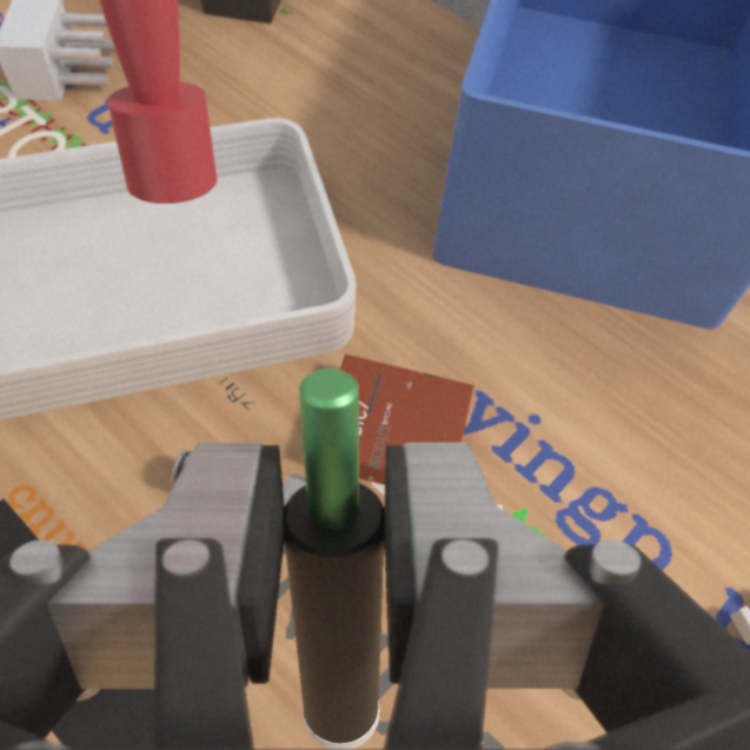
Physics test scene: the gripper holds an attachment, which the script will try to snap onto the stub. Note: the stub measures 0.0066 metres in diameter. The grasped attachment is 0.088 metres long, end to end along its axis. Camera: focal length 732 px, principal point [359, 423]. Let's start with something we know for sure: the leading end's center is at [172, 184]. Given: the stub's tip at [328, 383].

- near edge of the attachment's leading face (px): [172, 204]
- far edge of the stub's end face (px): [325, 368]
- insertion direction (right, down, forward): [0.00, 0.73, 0.68]
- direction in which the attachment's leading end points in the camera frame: [0.00, 0.73, 0.68]
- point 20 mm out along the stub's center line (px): [322, 216]
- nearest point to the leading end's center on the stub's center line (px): [326, 322]
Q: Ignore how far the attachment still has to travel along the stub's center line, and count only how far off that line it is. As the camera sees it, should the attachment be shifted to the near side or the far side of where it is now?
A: the near side
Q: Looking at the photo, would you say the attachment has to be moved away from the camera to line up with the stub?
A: No
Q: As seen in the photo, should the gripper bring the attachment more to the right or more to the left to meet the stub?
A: It should bring it more to the right.
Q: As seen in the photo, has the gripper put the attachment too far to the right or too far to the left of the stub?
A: It has put it too far to the left.
